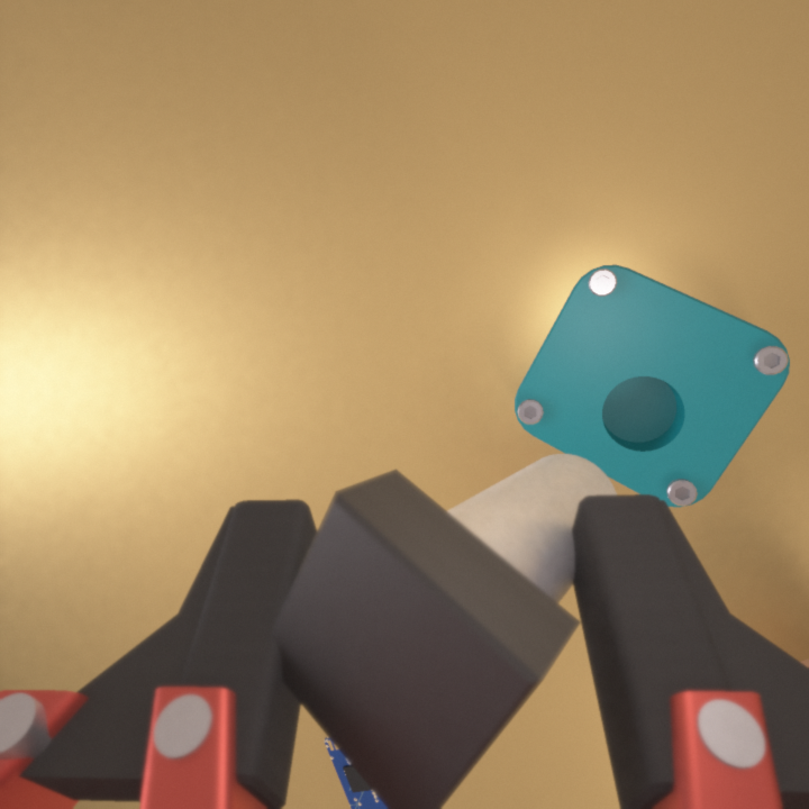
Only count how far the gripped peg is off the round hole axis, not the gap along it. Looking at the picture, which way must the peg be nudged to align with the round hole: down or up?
Up

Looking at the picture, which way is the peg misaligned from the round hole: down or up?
Down

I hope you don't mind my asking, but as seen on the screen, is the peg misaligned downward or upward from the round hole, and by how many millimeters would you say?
Downward, 7.5 mm

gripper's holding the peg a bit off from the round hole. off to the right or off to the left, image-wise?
to the left

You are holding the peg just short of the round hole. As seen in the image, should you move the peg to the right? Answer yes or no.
Yes

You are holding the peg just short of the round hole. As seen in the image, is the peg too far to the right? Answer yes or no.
No

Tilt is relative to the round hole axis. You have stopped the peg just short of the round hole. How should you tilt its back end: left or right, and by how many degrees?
Right, 16.0°

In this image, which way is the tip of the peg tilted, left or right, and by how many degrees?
Right, 16.0 degrees
